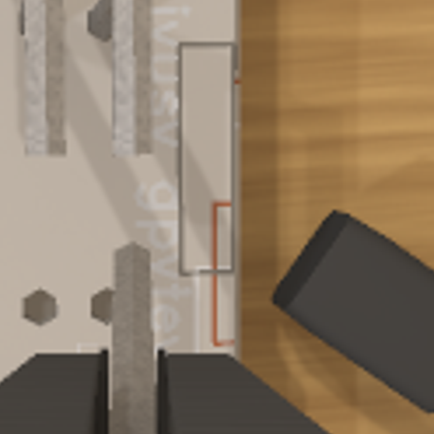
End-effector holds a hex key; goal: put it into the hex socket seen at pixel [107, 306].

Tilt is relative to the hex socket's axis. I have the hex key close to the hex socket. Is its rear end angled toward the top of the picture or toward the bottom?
Bottom
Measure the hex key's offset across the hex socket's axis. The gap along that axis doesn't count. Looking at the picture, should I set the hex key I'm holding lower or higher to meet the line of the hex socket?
lower
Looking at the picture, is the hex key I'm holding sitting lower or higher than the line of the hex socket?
higher
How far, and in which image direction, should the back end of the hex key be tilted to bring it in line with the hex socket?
5° to the right
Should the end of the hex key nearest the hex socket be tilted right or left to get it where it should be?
left
